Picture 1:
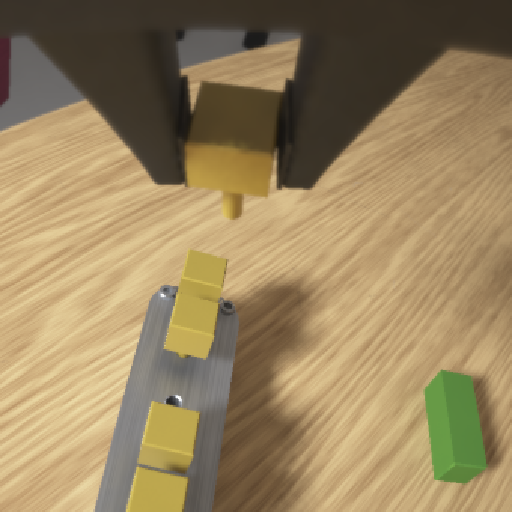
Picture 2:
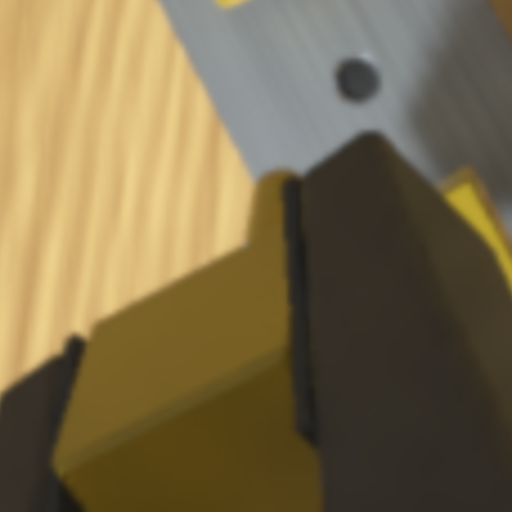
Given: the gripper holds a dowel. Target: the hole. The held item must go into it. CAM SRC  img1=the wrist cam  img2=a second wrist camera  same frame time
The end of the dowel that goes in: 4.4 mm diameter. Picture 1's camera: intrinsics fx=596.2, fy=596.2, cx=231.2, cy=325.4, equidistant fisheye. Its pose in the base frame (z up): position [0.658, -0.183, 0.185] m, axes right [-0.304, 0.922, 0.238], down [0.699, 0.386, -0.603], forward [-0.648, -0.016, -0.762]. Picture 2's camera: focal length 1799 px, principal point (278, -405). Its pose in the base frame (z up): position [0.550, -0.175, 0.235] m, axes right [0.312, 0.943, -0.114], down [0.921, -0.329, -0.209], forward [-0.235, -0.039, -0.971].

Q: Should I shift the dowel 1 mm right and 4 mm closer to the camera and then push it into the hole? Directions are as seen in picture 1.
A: No. That move goes the wrong way. Swing the dowel's back end 8° right and 22° farther from the camera, pivoting on its tip. Shift the dowel 1 mm right and 4 mm farther from the camera. Then guide it straight in.
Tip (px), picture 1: (232, 210)
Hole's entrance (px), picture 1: (173, 402)
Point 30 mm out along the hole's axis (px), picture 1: (190, 349)
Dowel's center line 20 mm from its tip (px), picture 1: (234, 156)
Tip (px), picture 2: (283, 197)
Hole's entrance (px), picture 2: (356, 79)
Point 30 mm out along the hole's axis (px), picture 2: (335, 94)
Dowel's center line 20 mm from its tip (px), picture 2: (259, 374)
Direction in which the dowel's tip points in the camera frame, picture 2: [0.07, -0.19, 0.98]
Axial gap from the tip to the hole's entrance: 86 mm
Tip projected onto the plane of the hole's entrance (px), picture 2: (365, 111)
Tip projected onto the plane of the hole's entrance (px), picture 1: (168, 410)

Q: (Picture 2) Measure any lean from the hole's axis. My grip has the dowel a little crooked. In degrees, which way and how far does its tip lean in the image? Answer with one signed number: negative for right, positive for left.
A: 2°

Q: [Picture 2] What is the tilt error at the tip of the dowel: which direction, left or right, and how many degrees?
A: Left, 2°
